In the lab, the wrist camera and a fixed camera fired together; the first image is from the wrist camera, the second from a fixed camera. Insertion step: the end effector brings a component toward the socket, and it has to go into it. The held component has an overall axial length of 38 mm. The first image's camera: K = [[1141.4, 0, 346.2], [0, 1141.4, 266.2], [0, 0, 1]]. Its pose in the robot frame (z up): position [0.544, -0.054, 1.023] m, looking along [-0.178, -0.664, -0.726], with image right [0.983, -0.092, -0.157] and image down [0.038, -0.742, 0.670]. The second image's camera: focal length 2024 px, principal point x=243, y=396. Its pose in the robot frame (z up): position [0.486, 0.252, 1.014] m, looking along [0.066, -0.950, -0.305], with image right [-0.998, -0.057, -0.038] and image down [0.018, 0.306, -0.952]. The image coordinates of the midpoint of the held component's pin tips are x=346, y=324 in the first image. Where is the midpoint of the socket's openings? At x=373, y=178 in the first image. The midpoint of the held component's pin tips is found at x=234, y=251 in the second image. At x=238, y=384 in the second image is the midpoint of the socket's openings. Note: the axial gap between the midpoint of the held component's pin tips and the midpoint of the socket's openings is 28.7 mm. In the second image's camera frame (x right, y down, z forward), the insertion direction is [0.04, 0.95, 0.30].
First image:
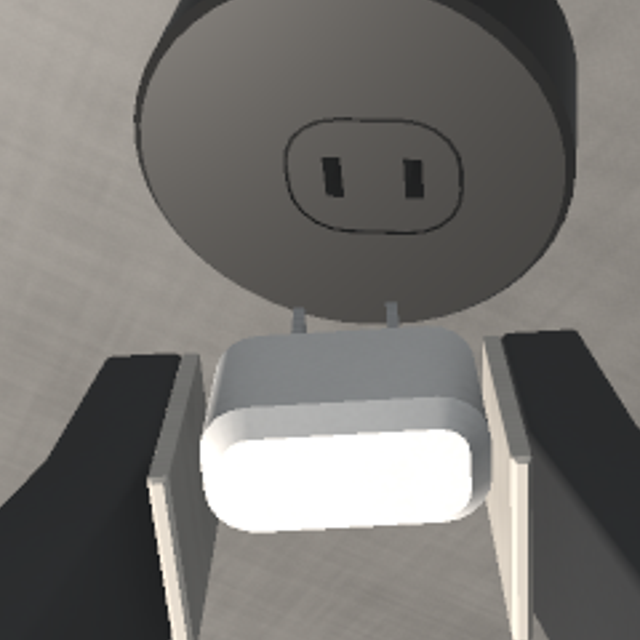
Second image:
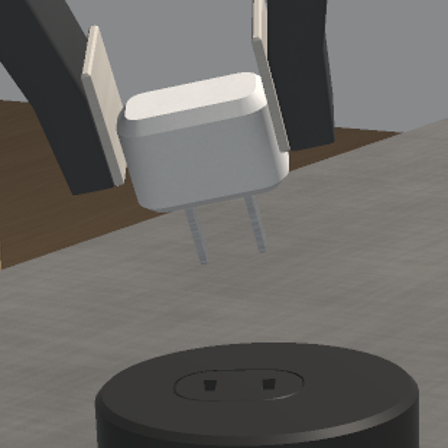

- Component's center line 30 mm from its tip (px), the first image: x=346, y=440
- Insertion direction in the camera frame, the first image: [0.16, -0.67, 0.73]
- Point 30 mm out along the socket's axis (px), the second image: x=233, y=248
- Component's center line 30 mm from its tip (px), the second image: x=199, y=129
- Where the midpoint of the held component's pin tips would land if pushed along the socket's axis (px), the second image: x=239, y=380
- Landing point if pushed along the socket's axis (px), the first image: x=375, y=195
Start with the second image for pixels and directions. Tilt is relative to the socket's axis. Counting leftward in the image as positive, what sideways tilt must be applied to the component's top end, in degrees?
-12°
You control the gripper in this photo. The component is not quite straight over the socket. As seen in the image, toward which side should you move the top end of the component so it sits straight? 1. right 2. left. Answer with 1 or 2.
1
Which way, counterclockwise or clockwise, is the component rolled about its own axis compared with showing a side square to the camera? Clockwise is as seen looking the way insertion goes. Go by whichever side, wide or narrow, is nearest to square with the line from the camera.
Clockwise
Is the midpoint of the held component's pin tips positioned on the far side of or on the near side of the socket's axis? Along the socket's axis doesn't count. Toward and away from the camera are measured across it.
Far side
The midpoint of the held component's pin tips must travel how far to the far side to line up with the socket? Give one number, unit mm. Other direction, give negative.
-3
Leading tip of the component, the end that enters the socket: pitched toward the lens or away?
Away
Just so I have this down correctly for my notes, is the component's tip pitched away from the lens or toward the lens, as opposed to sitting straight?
Away
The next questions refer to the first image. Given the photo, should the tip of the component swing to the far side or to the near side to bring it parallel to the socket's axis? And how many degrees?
Near side, 20 degrees
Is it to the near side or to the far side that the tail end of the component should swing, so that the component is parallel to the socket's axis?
Far side
